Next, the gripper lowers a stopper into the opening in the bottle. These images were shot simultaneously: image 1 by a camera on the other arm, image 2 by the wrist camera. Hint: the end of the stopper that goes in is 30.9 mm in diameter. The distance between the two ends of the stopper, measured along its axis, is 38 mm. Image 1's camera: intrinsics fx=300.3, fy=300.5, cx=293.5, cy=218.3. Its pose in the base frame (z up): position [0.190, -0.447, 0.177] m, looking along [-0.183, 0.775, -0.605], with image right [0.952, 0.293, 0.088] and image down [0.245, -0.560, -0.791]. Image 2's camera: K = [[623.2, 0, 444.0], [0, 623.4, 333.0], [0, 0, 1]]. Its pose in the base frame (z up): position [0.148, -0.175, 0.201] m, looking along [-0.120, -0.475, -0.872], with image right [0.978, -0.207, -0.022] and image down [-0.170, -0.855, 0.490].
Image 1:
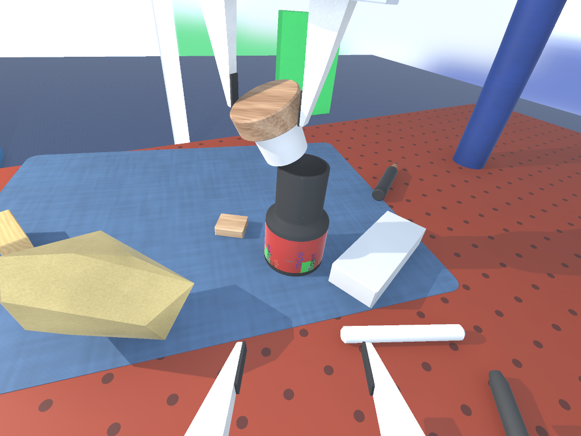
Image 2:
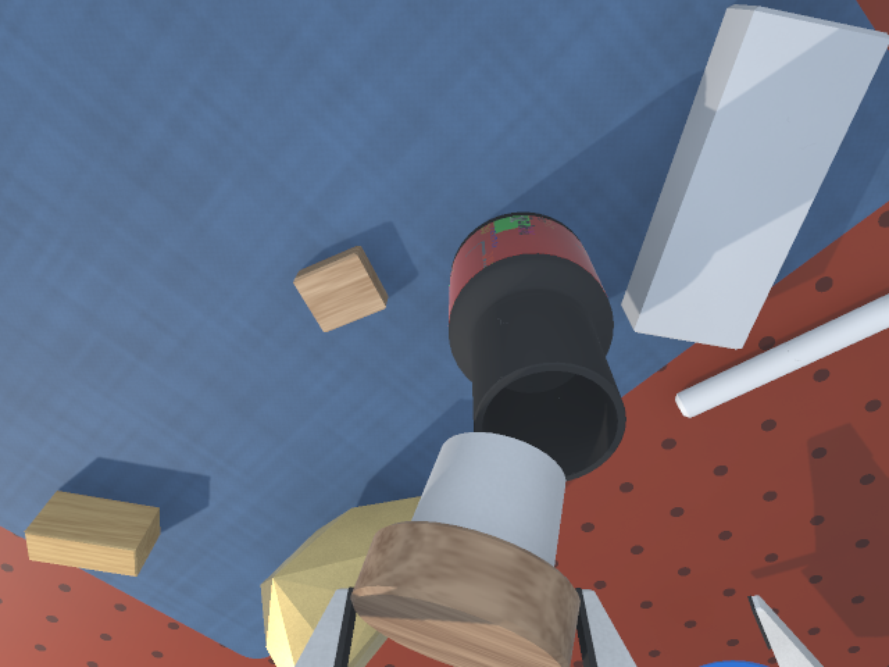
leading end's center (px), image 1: [286, 151]
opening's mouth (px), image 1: [304, 164]
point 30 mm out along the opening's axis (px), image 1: [309, 120]
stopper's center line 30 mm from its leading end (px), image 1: [268, 111]
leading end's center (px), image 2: [501, 468]
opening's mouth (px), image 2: [549, 427]
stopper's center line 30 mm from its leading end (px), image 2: [466, 600]
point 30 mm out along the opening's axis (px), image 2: [569, 524]
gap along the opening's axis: 8.1 mm
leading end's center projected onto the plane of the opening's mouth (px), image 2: [499, 445]
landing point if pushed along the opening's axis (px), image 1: [285, 162]
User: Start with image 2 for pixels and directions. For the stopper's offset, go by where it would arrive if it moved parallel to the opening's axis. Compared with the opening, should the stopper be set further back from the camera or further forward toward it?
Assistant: Further forward
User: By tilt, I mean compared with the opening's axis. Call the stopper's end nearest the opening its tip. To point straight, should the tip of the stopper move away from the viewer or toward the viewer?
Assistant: away
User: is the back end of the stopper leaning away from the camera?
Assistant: yes
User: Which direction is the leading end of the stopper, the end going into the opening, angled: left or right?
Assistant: right
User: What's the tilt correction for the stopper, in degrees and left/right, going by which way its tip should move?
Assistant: 19° left
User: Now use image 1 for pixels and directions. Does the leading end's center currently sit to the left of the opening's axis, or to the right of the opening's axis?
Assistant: left
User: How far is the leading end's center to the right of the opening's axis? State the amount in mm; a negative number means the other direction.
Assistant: -12.7
